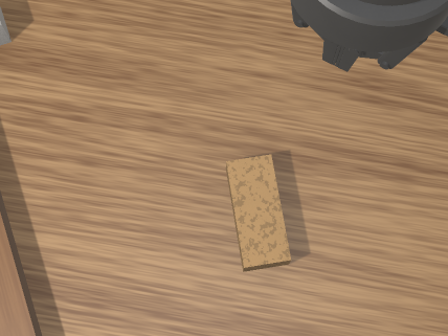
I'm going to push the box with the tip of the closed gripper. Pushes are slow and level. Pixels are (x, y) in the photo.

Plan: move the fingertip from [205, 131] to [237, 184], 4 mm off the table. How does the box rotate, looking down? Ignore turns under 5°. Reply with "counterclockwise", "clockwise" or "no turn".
no turn
